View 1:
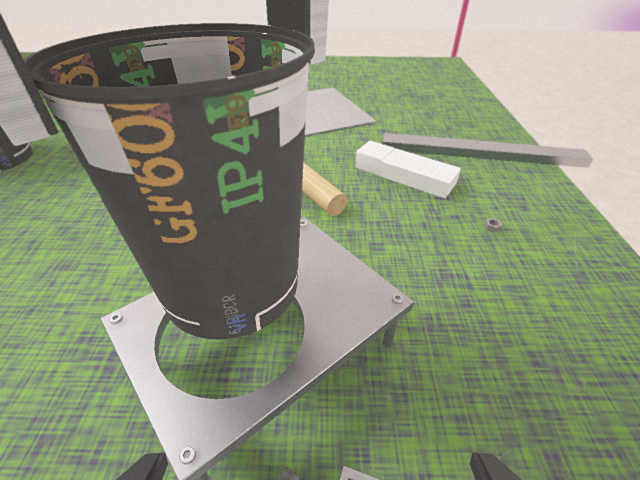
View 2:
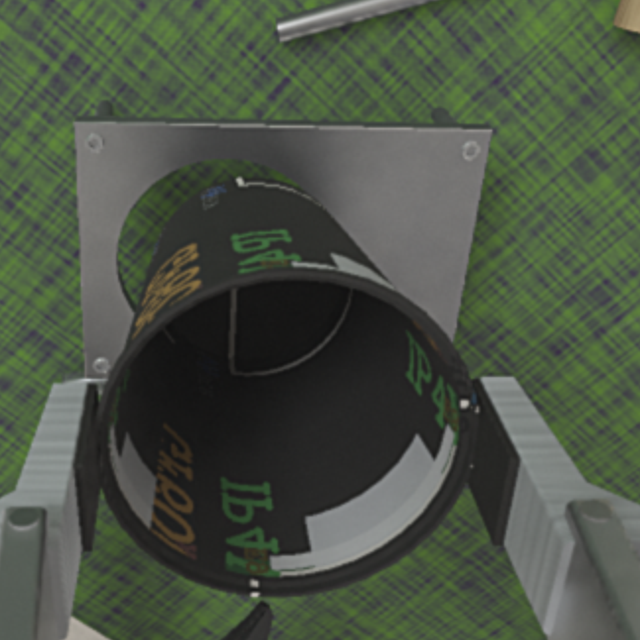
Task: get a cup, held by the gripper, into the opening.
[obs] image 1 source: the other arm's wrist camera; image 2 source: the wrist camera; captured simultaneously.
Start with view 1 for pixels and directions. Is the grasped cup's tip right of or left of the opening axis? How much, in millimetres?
right, 4 mm

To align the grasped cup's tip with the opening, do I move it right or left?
left

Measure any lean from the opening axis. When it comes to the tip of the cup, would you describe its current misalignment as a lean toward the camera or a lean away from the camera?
Toward

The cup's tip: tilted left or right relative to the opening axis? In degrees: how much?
right, 0.2°

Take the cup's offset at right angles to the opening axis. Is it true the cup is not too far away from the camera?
No

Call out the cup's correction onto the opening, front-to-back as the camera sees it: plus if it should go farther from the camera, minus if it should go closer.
-7 mm
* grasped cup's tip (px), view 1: [232, 285]
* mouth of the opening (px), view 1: [231, 327]
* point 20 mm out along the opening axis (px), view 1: [223, 297]
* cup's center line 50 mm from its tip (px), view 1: [208, 177]
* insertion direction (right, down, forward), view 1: [-0.01, 0.75, 0.66]
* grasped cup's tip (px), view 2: [249, 273]
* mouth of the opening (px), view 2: [223, 262]
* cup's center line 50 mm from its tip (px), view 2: [266, 355]
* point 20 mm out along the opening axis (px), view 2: [225, 292]
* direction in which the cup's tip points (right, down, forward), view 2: [-0.02, -0.45, 0.89]
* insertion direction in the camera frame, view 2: [0.00, -0.50, 0.87]
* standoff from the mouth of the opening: 18 mm
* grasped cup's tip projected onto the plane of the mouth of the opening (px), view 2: [245, 247]
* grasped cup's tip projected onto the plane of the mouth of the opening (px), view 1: [238, 312]

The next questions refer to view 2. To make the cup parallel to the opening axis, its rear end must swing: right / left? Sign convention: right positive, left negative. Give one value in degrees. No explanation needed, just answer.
-1.3

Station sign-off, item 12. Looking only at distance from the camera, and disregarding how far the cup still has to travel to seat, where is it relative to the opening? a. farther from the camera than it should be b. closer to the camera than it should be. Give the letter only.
b
